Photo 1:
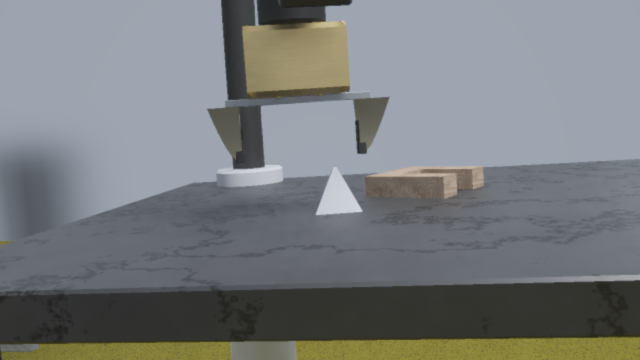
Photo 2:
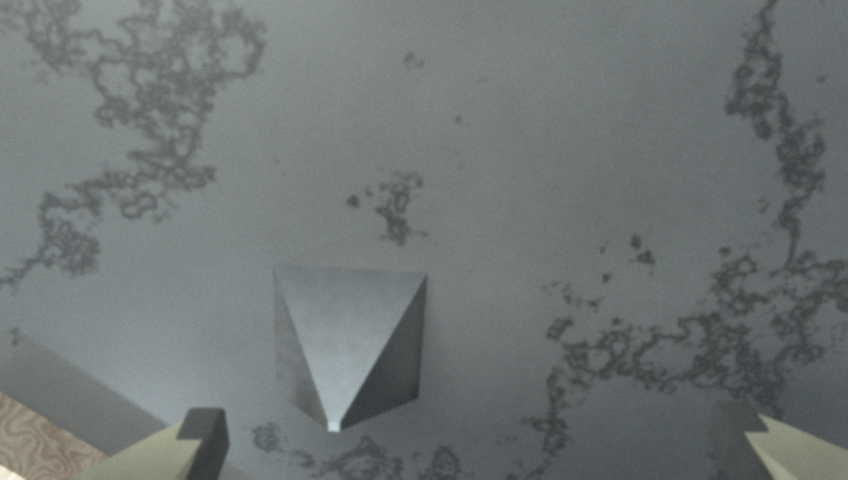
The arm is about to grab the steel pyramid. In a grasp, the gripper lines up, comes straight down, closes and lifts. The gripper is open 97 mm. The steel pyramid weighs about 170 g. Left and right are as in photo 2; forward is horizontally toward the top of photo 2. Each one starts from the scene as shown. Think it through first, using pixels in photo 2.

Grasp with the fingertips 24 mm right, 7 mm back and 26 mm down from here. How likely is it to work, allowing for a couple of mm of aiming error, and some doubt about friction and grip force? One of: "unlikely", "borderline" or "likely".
Open fingertips: (359, 377) and (760, 372)
Their height above the table: 22 mm
Way in: a finger hits the steel pyramid at (328, 429).
Answer: unlikely

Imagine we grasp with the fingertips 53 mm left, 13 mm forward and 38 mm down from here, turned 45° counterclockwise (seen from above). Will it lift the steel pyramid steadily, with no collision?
Open fingertips: (127, 395) and (380, 141)
Their height above the table: 10 mm
Way in: clear.
Between the pads: nothing. They close 9 mm to the side of it.
Answer: No
